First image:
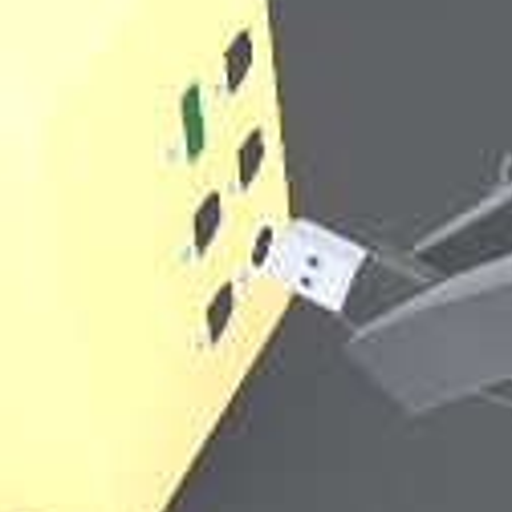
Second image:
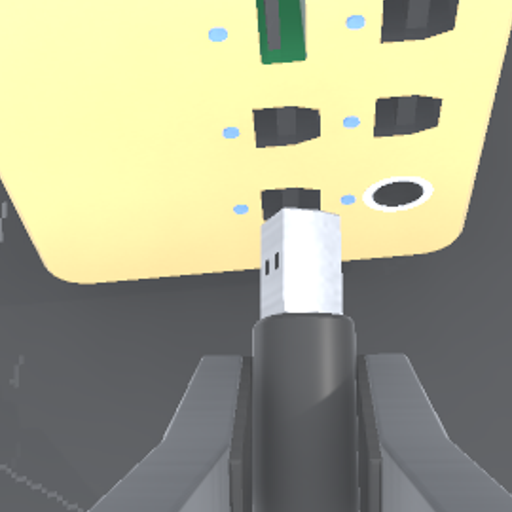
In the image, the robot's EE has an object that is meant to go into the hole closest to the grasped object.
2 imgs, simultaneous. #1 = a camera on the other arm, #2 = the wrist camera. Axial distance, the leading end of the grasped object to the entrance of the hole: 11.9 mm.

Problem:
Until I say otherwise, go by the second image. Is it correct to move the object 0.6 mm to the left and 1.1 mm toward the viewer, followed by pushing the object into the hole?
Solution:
Not yet. Tilt the object's rear end 5 degrees to the right and 13 degrees toward the viewer, pivoting on its tip. Turn it 20 degrees anticlockwise, as seen from its rear end. Then make that move, and guide it straight in.

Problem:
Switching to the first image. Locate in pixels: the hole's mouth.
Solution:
[207, 221]

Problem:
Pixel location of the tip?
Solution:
[285, 243]

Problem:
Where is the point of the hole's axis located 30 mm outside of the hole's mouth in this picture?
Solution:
[401, 272]

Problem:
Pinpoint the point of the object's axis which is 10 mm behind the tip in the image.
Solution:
[346, 274]

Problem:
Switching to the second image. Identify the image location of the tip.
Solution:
[301, 217]

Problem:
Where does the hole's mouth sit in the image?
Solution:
[287, 126]

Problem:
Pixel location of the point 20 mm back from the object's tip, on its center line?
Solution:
[304, 393]

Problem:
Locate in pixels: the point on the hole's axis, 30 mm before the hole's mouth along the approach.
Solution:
[311, 363]

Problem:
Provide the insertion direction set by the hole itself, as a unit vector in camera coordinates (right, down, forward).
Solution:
[-0.08, -0.87, 0.48]

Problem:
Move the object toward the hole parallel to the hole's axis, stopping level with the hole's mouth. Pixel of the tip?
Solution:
[292, 131]

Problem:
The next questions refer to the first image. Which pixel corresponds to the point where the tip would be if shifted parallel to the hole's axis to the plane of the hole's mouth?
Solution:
[210, 223]
